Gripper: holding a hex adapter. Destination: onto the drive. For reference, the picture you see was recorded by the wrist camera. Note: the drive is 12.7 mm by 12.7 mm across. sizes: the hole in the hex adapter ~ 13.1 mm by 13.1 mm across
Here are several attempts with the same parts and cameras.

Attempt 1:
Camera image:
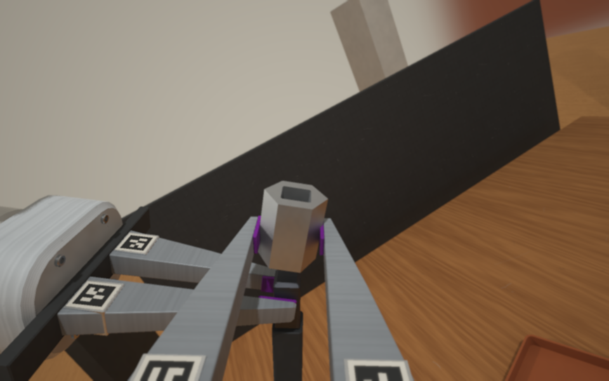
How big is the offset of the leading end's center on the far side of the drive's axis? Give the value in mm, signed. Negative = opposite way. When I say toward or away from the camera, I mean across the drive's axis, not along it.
3.3

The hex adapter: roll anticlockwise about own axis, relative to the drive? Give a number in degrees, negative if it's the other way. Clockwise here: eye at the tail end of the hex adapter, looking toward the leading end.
0.0

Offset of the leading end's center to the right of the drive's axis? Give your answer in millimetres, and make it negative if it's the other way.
-0.4

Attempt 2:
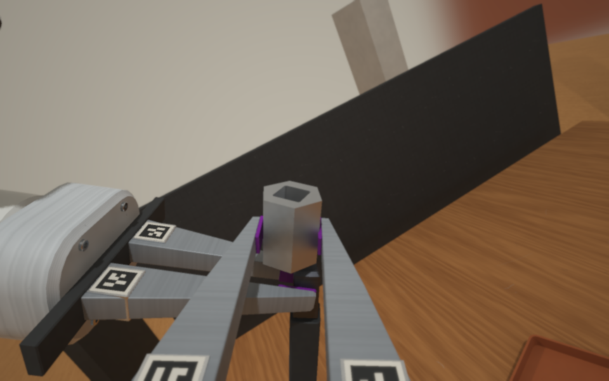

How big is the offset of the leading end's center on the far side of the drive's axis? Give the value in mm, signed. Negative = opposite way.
0.5

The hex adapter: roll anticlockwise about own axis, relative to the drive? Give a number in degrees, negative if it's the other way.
-22.6

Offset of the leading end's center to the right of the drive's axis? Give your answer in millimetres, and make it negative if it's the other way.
-8.9

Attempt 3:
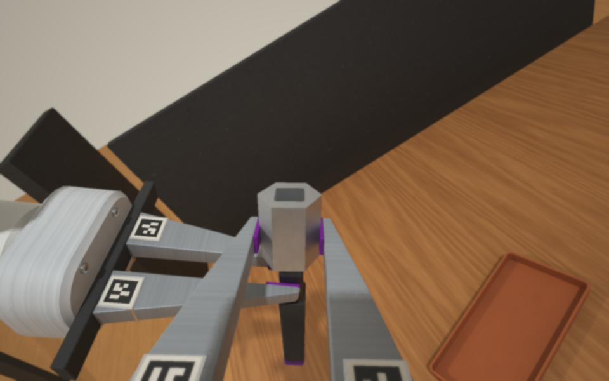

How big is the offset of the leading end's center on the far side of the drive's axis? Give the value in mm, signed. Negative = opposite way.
-6.2

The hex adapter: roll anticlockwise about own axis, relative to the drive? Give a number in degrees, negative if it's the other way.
0.8

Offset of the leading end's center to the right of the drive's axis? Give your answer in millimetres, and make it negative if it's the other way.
-0.4

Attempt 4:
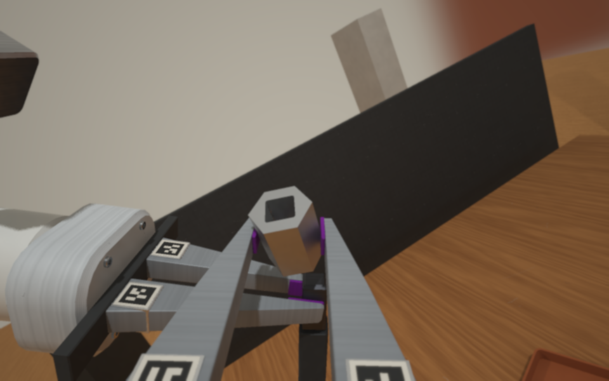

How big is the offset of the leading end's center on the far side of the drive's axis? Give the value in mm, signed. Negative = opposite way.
-1.0

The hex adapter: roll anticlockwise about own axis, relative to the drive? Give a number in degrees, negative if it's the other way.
2.9

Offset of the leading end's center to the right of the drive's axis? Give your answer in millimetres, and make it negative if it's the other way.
-9.2
